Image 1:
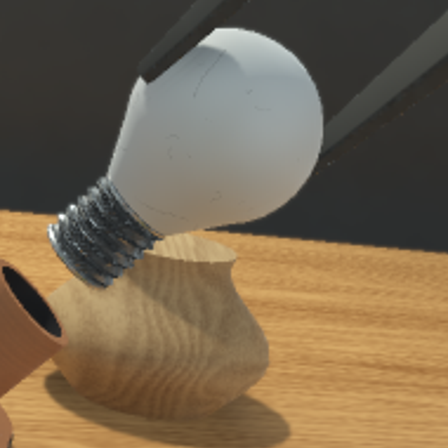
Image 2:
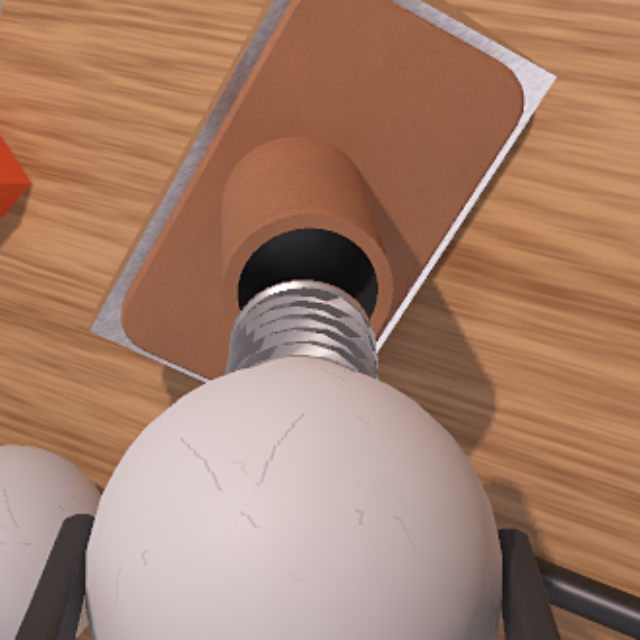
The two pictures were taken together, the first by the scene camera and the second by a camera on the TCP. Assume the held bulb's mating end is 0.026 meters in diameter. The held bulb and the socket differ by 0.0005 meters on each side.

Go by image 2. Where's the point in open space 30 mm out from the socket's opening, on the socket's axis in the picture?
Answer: (319, 373)

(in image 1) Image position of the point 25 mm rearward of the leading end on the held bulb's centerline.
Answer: (137, 204)

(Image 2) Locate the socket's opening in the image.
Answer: (308, 292)

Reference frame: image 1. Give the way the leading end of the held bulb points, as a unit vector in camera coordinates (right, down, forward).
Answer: [-0.70, 0.64, 0.30]

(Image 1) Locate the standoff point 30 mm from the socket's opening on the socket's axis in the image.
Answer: (109, 238)

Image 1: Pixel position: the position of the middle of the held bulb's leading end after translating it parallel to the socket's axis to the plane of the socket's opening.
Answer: (28, 297)

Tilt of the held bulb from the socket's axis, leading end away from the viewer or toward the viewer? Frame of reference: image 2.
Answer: Toward

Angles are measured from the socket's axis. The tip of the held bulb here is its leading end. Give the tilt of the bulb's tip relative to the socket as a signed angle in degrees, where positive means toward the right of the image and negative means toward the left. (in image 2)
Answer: +5°

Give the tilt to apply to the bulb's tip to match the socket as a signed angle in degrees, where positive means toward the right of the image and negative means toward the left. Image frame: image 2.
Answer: -5°

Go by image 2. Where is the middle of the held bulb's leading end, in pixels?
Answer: (303, 339)

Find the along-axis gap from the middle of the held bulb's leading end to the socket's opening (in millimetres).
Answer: 18.2

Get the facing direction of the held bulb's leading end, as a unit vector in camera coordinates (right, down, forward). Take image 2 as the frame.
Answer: [0.00, -0.42, 0.91]

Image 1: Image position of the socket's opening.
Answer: (32, 301)

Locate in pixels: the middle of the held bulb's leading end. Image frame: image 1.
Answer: (75, 259)

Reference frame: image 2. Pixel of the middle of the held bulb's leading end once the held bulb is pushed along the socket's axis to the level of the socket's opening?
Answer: (297, 293)

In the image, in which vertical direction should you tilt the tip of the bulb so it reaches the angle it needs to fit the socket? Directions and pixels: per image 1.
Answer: Up

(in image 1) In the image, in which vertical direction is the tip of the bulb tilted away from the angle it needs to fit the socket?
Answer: Down
